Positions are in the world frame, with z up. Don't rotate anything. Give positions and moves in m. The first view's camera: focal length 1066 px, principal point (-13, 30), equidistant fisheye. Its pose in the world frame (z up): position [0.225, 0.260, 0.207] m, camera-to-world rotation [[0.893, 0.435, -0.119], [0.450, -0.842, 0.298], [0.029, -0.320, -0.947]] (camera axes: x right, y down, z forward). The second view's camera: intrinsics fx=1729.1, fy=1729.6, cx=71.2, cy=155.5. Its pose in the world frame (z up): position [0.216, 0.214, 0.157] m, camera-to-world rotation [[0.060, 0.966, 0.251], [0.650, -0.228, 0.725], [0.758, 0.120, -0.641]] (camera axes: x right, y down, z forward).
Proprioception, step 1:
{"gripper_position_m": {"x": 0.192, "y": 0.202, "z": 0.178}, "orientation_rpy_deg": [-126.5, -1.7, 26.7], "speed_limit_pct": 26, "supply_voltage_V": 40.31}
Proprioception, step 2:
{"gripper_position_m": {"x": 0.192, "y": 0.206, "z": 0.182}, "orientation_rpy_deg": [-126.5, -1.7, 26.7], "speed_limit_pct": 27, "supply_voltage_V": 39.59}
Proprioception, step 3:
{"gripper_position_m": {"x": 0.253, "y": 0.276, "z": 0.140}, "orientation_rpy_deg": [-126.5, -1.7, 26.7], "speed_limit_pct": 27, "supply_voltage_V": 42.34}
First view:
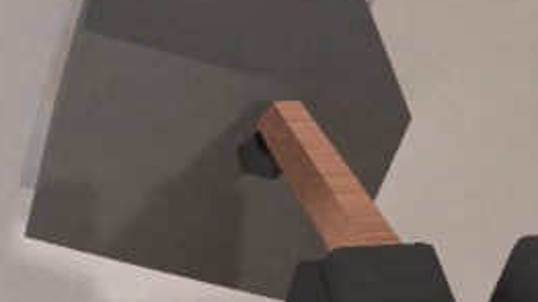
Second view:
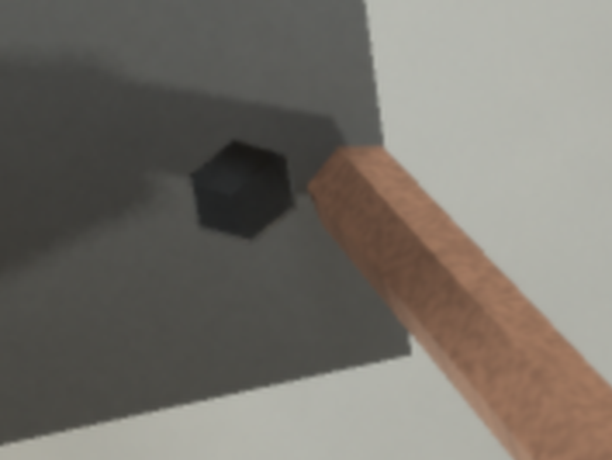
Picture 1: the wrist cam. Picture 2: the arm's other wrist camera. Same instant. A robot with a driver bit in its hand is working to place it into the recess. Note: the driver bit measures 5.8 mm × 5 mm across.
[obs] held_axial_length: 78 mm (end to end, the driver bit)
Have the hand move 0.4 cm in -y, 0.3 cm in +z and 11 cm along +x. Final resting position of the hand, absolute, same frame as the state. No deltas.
{"x": 0.363, "y": 0.272, "z": 0.143}
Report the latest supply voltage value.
42.34 V
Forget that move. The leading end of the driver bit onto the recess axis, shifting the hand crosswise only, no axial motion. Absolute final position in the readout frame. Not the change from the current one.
{"x": 0.254, "y": 0.272, "z": 0.136}
